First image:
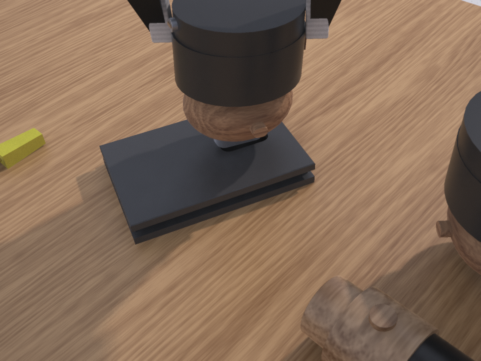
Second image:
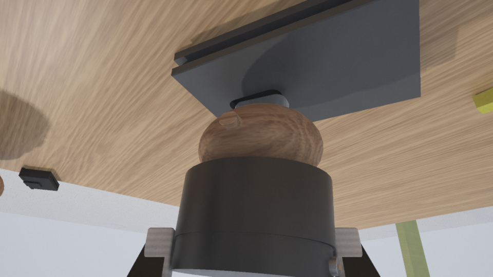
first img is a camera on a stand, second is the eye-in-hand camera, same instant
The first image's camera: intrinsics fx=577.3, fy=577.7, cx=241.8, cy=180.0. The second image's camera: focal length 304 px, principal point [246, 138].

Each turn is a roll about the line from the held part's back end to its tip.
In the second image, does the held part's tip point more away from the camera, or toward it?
Away
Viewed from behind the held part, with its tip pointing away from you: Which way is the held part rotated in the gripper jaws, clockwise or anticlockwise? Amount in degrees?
27° anticlockwise
